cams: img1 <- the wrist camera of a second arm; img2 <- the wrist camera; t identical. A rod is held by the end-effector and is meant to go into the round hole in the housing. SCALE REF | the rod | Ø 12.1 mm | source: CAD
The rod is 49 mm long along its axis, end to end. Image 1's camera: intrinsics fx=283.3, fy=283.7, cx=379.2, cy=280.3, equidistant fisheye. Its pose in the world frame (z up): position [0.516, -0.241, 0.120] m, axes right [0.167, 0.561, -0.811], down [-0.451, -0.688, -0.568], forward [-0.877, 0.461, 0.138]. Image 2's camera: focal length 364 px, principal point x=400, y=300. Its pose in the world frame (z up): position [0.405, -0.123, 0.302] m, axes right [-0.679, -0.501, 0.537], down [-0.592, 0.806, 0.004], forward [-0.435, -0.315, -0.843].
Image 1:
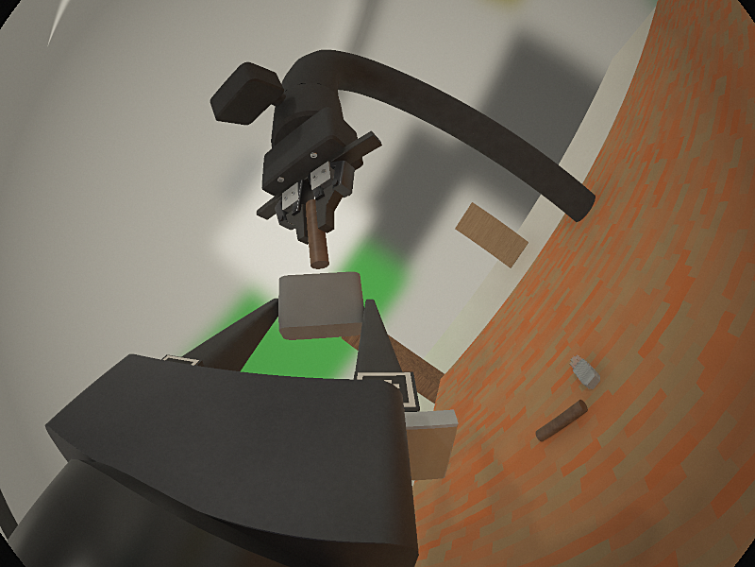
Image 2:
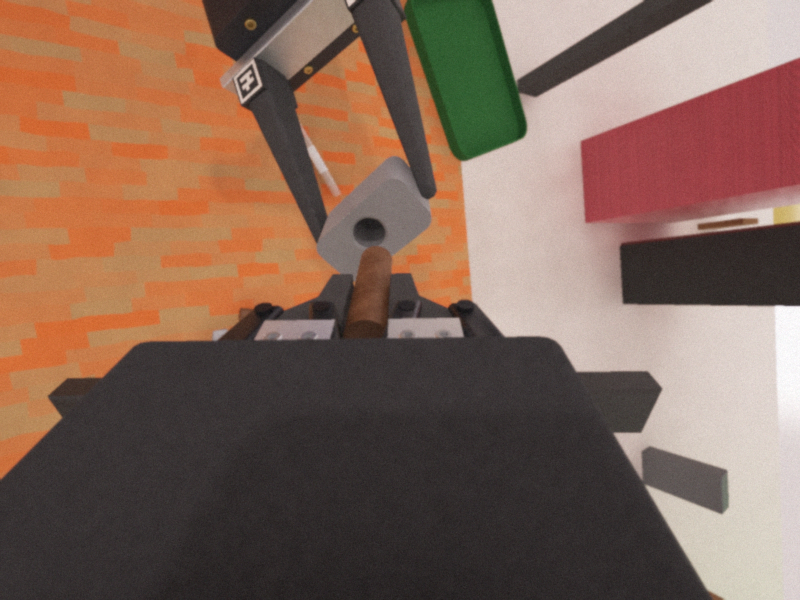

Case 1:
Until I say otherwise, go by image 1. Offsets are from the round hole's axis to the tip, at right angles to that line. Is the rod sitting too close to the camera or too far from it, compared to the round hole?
Too far
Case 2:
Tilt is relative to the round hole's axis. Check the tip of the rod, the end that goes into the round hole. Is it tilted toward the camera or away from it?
Away from it
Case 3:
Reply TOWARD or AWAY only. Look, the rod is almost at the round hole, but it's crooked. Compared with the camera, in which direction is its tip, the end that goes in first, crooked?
AWAY
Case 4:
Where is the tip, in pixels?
x=320, y=265
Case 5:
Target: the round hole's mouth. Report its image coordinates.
x=321, y=282
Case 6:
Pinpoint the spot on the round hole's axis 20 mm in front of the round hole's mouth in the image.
x=320, y=253
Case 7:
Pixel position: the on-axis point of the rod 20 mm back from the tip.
x=317, y=238
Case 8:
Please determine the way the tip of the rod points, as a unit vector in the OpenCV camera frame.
[0.19, 0.91, -0.36]
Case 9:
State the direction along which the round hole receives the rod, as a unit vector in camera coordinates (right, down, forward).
[0.14, 0.89, -0.43]
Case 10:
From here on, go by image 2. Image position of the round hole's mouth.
x=369, y=234
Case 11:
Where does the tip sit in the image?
x=376, y=260
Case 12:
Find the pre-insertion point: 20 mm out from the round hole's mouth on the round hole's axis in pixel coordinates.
x=365, y=259
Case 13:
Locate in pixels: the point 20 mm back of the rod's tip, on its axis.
x=373, y=286
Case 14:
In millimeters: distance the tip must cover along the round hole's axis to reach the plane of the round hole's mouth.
15.0 mm
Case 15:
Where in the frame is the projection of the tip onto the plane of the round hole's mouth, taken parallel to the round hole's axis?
x=378, y=242
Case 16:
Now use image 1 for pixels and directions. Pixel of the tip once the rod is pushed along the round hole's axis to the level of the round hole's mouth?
x=321, y=286
